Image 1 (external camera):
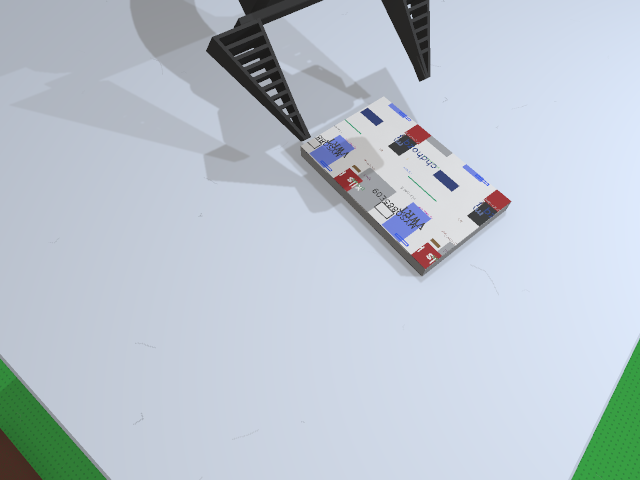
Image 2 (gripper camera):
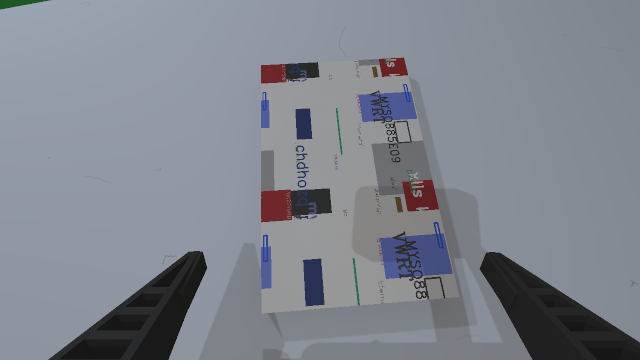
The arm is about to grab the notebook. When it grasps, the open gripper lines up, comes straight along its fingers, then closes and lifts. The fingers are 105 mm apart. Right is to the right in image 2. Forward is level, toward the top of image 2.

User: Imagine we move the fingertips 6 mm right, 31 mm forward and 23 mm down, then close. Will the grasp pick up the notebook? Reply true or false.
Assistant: true

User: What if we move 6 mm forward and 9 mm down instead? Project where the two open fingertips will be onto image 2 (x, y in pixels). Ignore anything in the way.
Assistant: [215, 245] and [467, 246]

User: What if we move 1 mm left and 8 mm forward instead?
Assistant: [205, 238] and [474, 239]

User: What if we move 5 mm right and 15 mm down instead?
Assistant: [230, 262] and [474, 263]

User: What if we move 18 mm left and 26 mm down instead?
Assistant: [187, 264] and [413, 265]

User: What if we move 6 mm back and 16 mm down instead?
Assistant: [217, 277] and [464, 278]

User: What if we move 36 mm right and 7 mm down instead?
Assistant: [301, 261] and [560, 262]
